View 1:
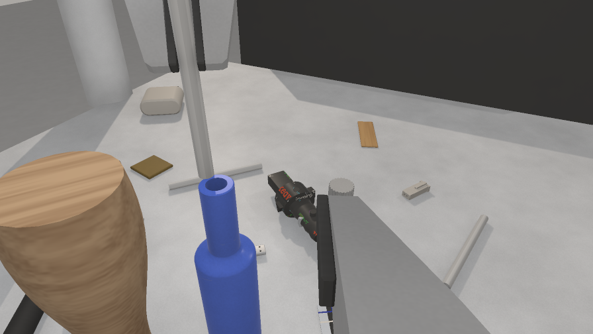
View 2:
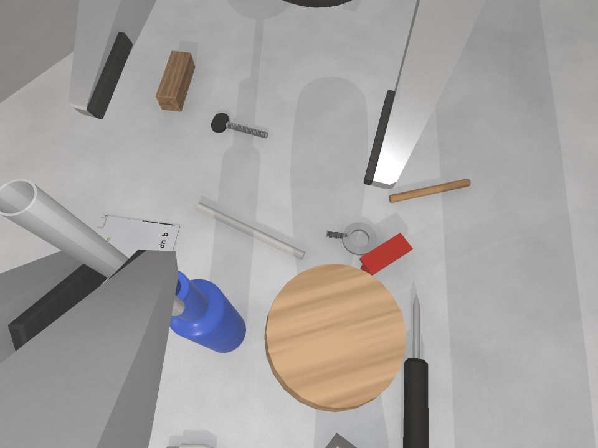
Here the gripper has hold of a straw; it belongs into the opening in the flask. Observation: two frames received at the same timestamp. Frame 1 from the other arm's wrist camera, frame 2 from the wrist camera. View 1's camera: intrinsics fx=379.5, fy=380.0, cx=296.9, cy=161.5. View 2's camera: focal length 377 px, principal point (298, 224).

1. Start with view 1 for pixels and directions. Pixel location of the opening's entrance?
(216, 184)
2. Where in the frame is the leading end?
(206, 174)
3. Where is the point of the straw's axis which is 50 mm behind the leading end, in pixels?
(184, 38)
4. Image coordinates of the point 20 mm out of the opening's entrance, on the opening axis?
(210, 135)
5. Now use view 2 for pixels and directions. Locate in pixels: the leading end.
(175, 307)
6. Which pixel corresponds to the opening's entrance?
(169, 287)
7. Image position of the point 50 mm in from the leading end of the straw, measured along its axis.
(108, 260)
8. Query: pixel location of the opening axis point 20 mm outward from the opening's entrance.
(147, 270)
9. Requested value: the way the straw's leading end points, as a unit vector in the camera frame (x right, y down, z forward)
[-0.02, 0.40, 0.92]
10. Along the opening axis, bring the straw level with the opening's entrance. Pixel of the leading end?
(176, 307)
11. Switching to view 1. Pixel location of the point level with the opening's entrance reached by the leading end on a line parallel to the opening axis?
(206, 174)
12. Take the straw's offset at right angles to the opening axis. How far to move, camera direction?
6.7 mm toward the camera.
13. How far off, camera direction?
6.7 mm too far from the camera.
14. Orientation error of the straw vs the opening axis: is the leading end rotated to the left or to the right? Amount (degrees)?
right, 1 degree
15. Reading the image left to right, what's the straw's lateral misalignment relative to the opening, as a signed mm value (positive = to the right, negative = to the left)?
-3.1 mm
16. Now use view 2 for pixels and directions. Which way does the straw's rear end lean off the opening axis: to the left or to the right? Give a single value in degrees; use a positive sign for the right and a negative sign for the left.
1
